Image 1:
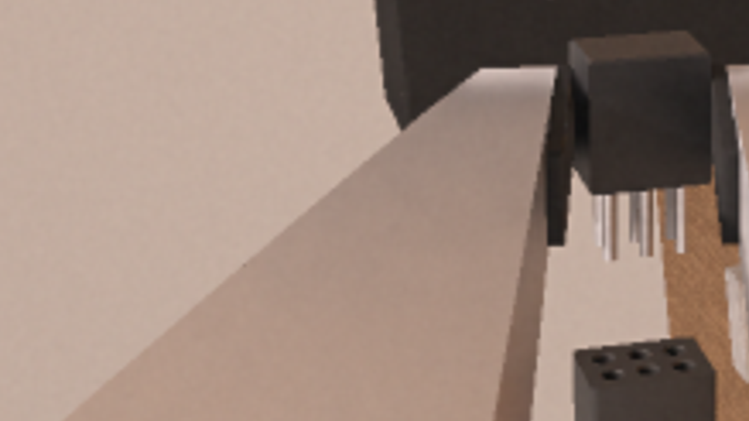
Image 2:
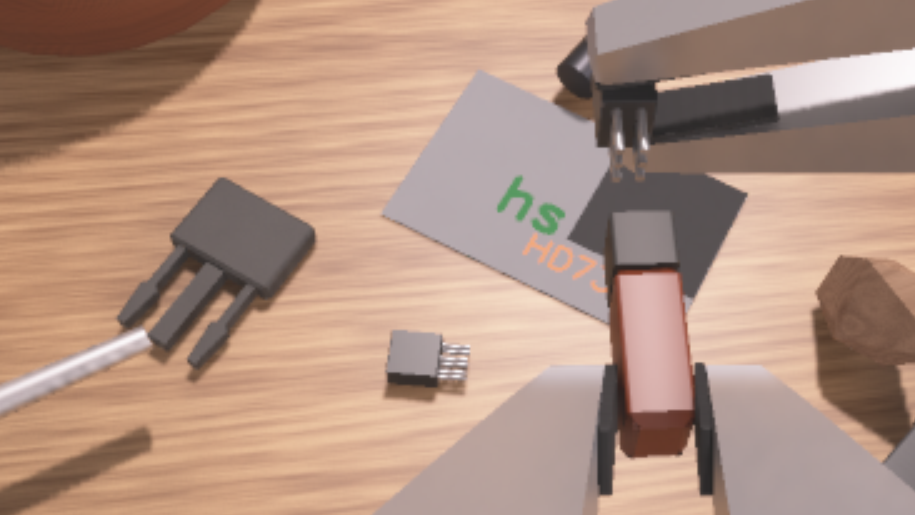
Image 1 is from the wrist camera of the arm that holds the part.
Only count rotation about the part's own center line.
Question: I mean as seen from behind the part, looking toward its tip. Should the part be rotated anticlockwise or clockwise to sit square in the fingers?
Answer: Clockwise
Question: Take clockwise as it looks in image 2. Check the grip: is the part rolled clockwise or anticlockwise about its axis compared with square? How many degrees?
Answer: Clockwise, 14.2 degrees
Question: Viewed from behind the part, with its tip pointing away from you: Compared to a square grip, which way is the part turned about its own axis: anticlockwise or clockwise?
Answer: Anticlockwise
